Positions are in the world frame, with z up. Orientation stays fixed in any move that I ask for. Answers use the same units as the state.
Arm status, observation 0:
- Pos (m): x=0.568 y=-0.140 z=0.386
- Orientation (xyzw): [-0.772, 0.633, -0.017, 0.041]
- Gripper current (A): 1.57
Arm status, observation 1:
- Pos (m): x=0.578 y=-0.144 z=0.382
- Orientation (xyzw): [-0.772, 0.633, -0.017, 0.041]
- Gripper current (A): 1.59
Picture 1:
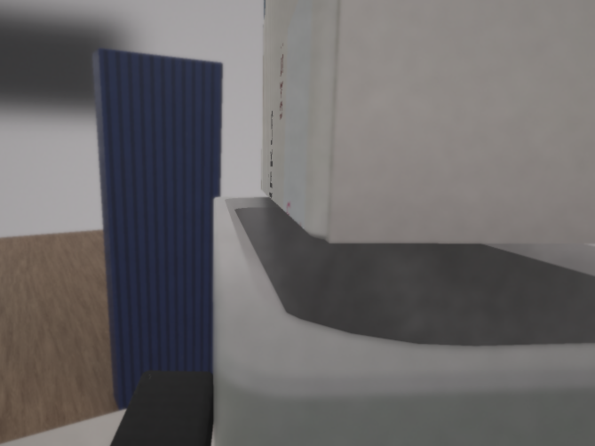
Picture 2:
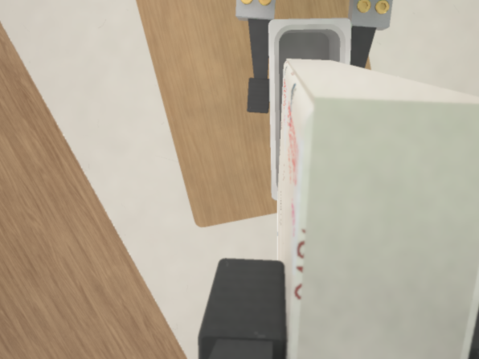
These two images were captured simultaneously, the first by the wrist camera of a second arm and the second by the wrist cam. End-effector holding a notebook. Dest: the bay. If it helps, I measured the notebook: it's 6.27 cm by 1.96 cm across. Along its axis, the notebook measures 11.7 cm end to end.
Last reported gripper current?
1.59 A
